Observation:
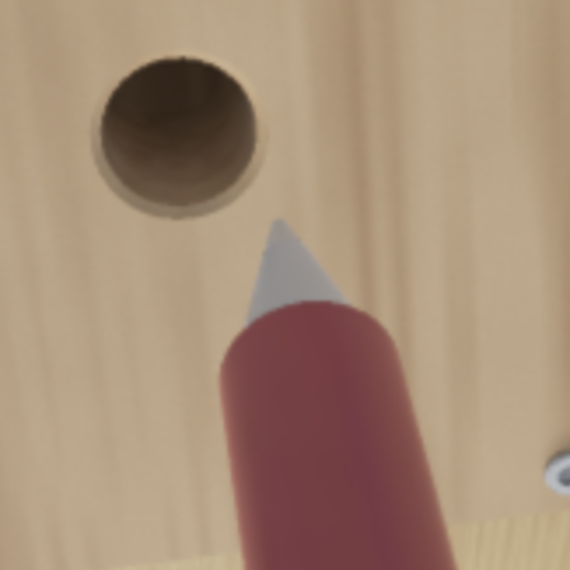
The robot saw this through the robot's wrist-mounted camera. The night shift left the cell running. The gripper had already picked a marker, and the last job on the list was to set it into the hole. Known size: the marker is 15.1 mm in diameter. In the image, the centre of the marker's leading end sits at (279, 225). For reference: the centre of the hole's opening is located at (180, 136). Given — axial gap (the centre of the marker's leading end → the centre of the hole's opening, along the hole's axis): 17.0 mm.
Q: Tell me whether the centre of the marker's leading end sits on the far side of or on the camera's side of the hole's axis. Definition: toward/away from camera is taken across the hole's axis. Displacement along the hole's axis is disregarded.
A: Far side
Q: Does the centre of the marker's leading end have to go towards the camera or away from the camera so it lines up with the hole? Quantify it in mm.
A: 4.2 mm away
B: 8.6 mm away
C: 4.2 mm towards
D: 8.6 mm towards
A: C
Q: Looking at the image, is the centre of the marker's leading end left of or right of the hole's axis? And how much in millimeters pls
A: Right, 7.2 mm
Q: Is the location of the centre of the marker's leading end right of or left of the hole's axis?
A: Right
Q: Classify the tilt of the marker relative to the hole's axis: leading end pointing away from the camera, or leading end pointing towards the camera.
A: Towards
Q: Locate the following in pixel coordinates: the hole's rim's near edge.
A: (161, 62)
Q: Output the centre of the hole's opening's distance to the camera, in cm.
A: 19.2 cm
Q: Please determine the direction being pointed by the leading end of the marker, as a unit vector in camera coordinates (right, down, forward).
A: [-0.13, -0.60, 0.79]
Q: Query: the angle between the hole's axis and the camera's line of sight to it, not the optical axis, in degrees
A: 20.6°
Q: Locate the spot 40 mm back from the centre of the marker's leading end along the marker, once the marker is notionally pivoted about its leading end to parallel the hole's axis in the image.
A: (338, 436)
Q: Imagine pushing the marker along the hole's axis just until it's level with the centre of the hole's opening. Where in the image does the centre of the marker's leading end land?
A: (260, 158)
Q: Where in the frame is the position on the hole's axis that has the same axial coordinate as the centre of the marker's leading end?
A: (192, 202)
